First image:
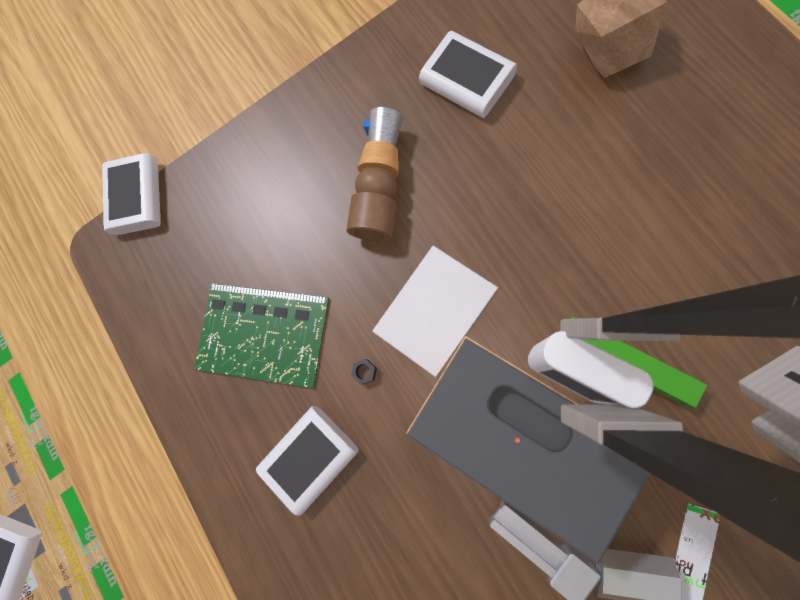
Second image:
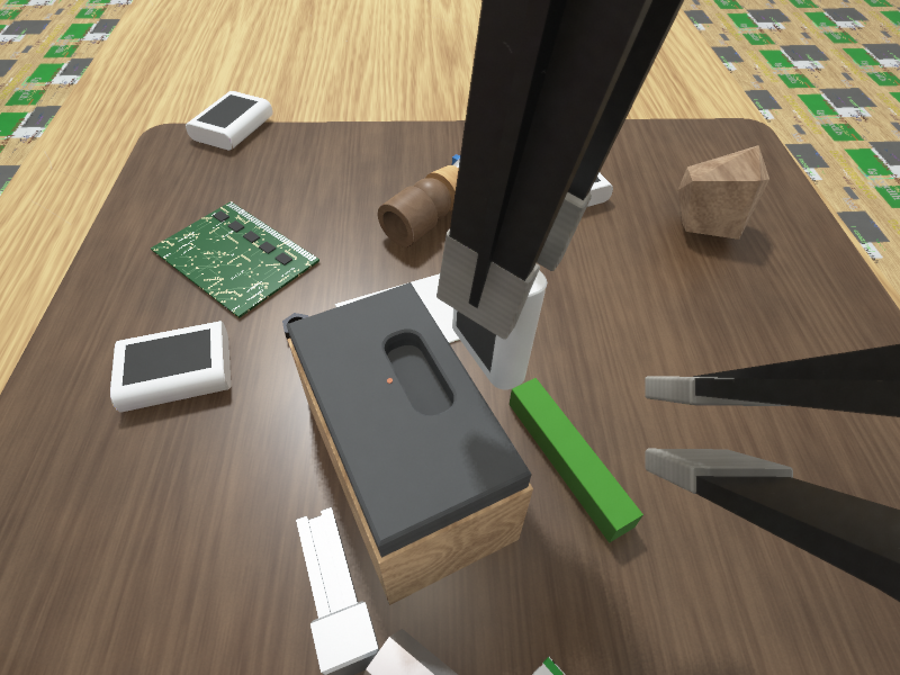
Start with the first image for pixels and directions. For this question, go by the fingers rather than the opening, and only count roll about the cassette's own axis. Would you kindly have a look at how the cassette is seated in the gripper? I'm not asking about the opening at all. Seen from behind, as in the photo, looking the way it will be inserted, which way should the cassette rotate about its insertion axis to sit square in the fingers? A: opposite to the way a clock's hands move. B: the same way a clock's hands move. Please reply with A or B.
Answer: A
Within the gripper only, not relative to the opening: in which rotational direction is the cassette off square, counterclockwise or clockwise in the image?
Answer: Clockwise
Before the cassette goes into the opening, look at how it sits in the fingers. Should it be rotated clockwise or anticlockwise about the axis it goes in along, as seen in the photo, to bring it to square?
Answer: It should be rotated anticlockwise.
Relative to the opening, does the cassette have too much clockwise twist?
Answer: No.
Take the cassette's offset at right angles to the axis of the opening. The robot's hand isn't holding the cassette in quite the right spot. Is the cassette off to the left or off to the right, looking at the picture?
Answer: It's off to the right.
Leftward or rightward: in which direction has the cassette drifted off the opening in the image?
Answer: Rightward
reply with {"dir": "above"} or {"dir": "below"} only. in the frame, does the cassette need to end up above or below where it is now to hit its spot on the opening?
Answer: {"dir": "below"}
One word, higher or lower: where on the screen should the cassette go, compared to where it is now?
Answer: lower
